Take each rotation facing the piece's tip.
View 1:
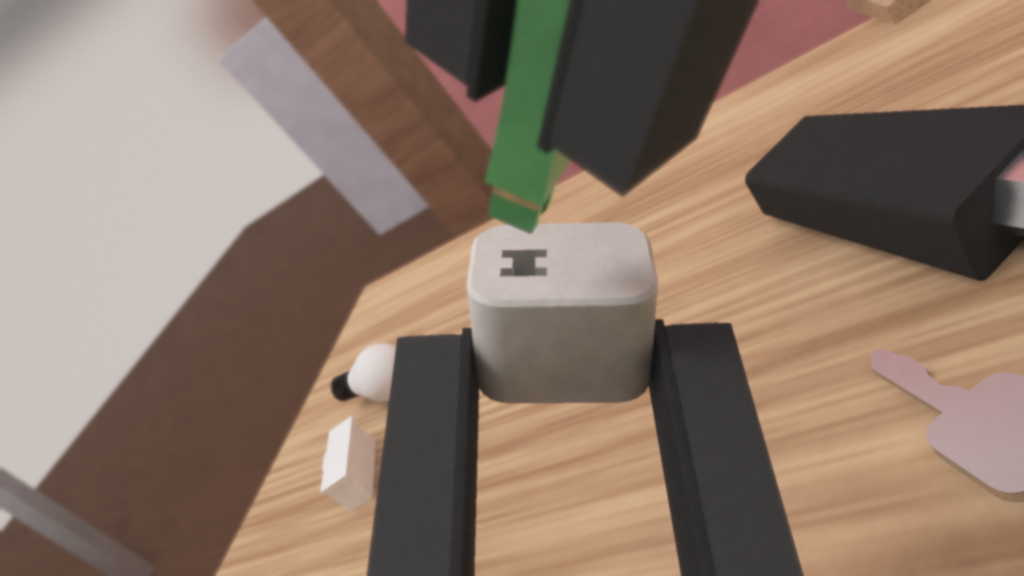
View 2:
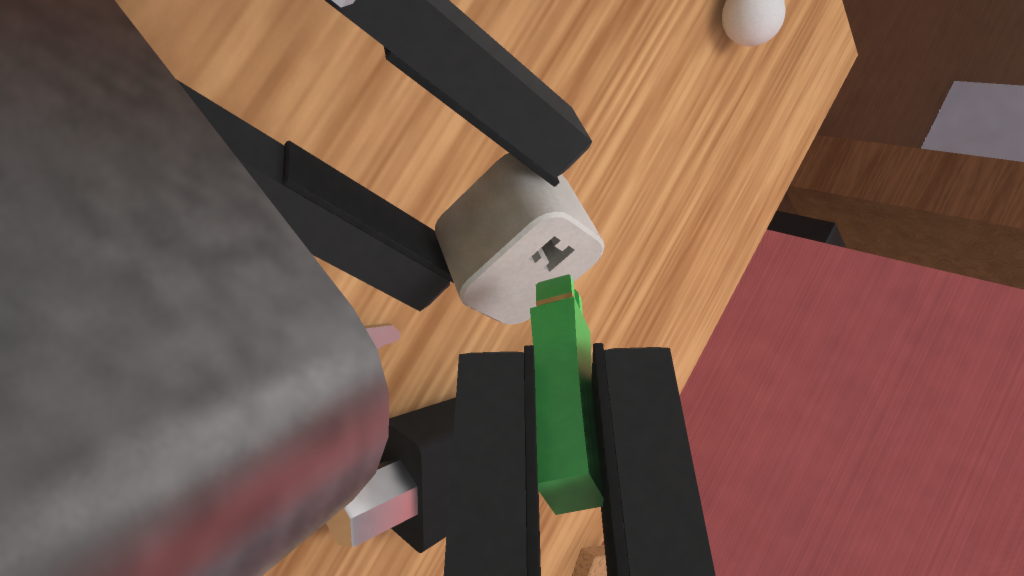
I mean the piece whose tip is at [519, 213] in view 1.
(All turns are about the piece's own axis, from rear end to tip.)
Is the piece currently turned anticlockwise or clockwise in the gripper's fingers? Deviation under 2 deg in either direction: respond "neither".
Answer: Clockwise
